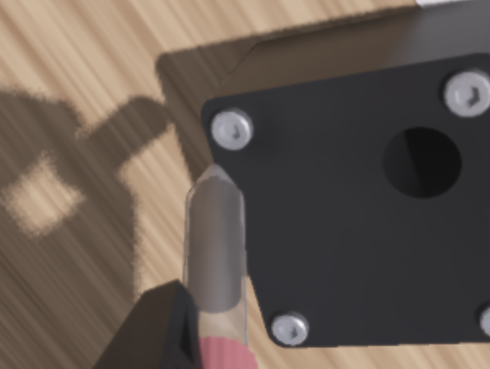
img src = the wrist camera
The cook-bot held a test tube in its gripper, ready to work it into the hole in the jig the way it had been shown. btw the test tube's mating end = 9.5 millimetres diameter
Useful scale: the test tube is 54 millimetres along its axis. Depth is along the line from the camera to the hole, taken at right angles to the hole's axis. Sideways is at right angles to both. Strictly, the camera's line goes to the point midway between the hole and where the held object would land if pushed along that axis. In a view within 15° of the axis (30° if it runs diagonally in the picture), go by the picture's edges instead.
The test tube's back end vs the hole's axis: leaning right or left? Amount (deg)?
21° right
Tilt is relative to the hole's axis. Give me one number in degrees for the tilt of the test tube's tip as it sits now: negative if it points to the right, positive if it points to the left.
+21°
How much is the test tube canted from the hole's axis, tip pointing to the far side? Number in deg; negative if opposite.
-1
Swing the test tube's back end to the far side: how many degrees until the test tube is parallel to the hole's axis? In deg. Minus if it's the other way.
-1
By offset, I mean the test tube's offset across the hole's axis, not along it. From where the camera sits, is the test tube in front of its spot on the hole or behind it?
behind
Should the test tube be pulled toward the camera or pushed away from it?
pulled
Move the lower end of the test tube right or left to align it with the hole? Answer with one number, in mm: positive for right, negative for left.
29.0
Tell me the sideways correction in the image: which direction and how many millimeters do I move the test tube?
Right, 29.0 mm
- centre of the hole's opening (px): (421, 163)
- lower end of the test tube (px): (214, 169)
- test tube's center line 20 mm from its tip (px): (214, 249)
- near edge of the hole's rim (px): (442, 132)
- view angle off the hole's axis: 28°
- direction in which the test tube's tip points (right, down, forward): [0.02, -0.73, 0.68]
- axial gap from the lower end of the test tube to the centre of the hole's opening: 5.1 mm
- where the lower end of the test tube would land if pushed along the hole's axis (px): (224, 156)
